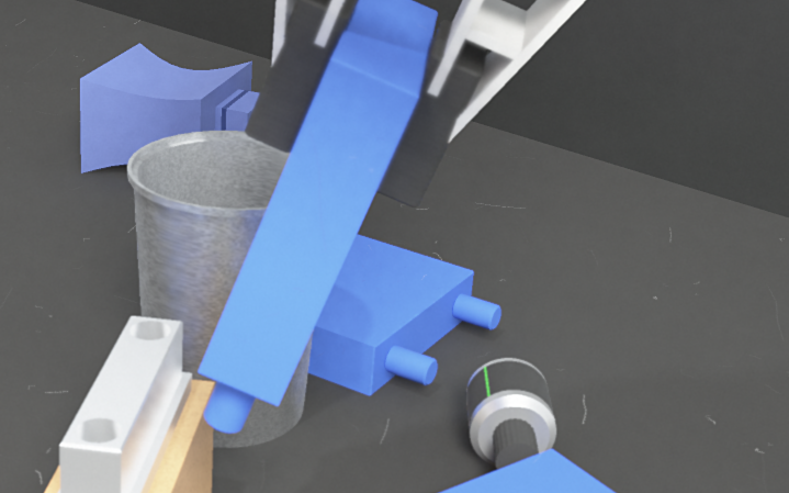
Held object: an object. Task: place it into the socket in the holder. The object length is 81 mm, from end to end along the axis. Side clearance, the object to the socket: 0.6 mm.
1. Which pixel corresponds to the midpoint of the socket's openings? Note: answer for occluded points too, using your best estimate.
(126, 377)

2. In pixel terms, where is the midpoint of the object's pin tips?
(241, 371)

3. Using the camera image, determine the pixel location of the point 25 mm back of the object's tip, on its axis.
(284, 274)

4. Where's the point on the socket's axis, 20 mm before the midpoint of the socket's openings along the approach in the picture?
(126, 293)

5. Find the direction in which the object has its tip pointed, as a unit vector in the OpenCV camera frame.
[-0.38, 0.85, 0.36]

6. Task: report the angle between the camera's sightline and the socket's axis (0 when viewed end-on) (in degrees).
59°

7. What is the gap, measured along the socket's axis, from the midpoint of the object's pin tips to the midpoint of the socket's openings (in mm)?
3.7 mm

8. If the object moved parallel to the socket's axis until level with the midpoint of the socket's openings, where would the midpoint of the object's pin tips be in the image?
(241, 386)

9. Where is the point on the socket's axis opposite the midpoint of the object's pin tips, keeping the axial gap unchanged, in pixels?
(126, 362)

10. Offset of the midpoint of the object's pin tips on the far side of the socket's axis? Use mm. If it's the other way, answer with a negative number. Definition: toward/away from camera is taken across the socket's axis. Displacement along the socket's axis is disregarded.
-3.9

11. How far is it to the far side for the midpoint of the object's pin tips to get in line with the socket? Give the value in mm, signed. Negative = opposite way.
+3.9

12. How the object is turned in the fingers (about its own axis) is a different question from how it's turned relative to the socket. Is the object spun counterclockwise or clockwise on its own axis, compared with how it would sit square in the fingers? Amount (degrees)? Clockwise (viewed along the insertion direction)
0°

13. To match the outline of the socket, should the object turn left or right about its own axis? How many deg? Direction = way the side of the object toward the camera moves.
0°

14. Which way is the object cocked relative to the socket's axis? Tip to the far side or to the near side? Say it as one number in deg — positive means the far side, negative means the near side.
+2

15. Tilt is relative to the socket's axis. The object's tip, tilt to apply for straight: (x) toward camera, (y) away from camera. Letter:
x

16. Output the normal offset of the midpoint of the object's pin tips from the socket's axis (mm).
24.8 mm
